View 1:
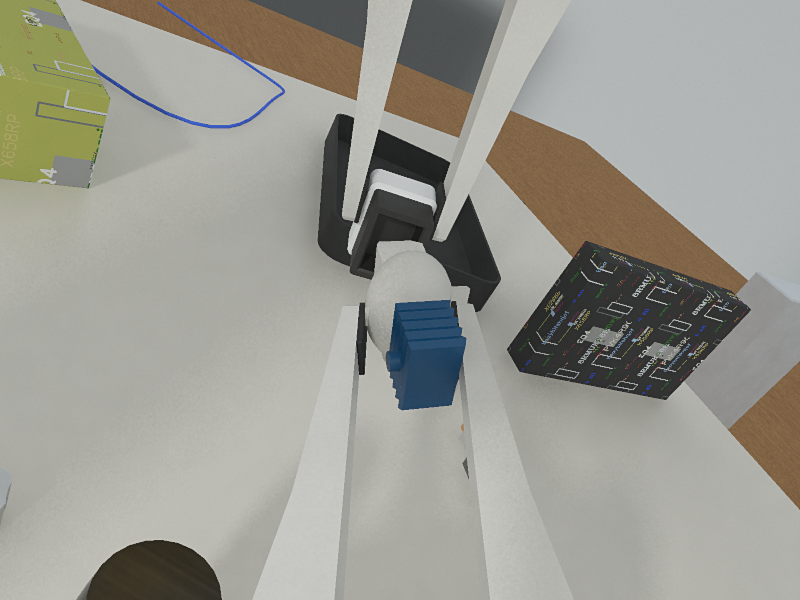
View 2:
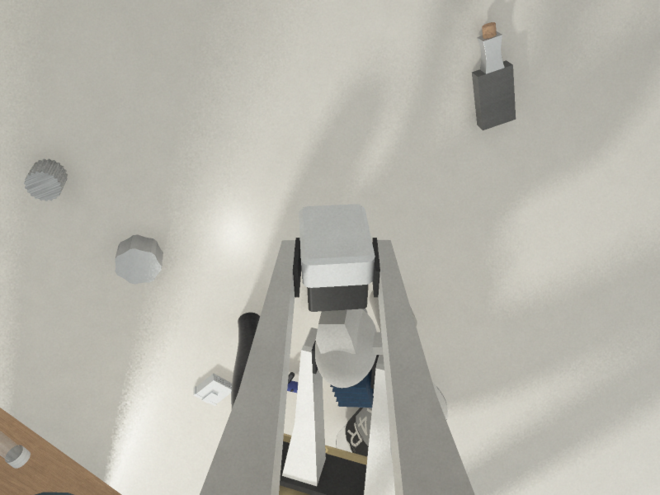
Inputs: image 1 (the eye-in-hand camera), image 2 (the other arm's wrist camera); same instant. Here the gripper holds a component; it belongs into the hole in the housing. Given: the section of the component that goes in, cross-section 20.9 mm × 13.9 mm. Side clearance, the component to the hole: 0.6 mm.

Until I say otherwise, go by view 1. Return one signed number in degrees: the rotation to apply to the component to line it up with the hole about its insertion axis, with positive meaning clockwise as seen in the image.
14

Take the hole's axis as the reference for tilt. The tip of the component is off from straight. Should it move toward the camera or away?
away

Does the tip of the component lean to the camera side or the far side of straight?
It leans to the camera side, by 3°.

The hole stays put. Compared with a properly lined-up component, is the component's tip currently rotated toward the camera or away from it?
The tip is rotated 3° toward the camera.

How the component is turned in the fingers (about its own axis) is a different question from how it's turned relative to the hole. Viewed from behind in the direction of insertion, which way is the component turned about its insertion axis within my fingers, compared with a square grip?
Clockwise

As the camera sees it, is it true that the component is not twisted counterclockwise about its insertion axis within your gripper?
Yes

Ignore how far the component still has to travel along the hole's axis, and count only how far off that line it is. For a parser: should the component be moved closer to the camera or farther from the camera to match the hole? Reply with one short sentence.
It should be moved farther from the camera.

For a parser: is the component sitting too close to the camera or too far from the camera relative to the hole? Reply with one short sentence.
It is too close to the camera.

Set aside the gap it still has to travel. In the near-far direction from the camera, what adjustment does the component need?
Move it farther from the camera.

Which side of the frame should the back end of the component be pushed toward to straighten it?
Left

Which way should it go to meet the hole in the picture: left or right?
Left

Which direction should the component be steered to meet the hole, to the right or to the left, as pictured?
It should be steered to the left.

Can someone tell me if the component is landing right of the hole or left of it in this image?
It's landing right of it.
